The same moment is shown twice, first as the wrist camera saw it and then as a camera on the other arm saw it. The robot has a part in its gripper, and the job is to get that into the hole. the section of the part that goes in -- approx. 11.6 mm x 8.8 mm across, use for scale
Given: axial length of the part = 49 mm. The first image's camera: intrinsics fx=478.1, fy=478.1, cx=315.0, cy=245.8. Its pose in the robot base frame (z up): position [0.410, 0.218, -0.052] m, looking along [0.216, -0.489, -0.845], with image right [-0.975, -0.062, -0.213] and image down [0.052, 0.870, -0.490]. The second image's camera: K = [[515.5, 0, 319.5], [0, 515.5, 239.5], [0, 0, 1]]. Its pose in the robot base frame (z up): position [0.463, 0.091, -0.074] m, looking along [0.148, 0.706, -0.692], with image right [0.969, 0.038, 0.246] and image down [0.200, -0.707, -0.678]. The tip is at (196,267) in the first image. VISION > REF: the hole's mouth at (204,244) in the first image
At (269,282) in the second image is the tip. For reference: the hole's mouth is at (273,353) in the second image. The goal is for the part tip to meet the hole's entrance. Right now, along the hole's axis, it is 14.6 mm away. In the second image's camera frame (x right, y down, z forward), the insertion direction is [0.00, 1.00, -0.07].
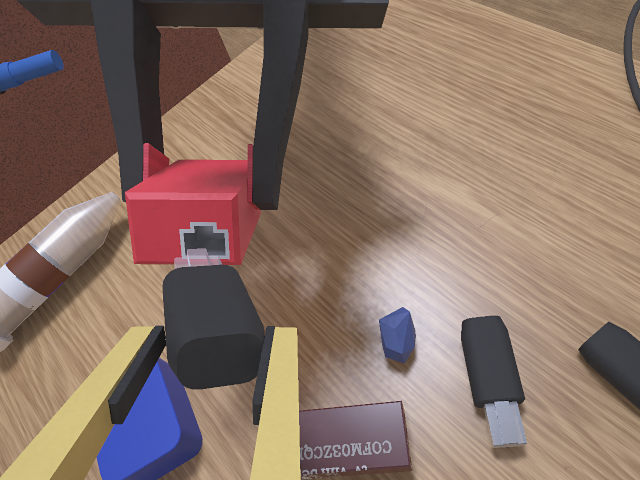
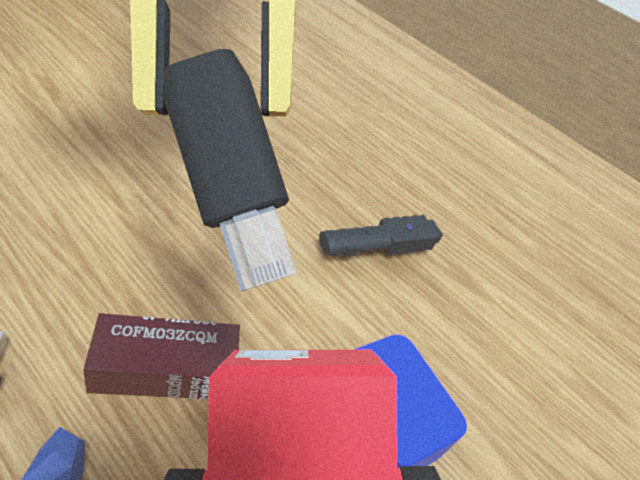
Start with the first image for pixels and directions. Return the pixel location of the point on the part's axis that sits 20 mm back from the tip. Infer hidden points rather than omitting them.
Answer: (204,297)
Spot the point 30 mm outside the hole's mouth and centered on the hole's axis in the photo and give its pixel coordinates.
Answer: (177,285)
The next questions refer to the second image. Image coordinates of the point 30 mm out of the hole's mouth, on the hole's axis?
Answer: (274,208)
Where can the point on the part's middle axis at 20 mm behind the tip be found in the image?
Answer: (241,192)
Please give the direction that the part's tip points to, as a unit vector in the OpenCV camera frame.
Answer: [0.31, 0.95, -0.04]
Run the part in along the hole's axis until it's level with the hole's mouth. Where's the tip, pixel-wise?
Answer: (269,352)
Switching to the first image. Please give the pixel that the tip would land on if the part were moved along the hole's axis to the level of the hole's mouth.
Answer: (208,249)
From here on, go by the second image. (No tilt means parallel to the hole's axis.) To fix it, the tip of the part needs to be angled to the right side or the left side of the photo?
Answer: It needs to be angled to the left side.
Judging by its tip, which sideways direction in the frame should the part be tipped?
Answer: Left
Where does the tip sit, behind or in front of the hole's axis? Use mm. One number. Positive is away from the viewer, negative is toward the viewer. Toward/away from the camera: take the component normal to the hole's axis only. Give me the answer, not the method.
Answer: 2
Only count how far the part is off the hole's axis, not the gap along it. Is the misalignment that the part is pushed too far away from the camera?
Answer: Yes
